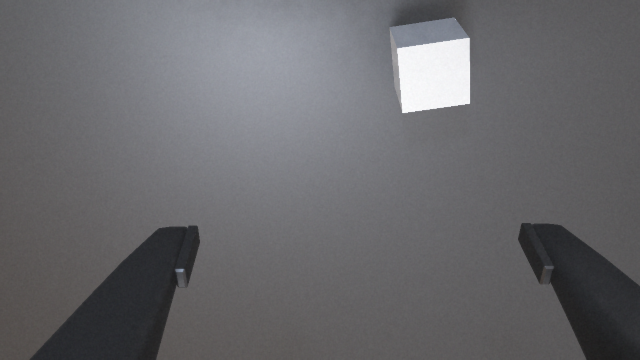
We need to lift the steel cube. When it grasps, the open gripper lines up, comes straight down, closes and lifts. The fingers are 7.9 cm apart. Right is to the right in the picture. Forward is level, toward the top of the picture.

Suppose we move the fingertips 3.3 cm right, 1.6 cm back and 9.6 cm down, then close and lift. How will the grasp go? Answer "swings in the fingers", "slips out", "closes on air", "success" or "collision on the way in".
closes on air

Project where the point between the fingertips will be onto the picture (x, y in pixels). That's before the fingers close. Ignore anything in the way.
(423, 120)
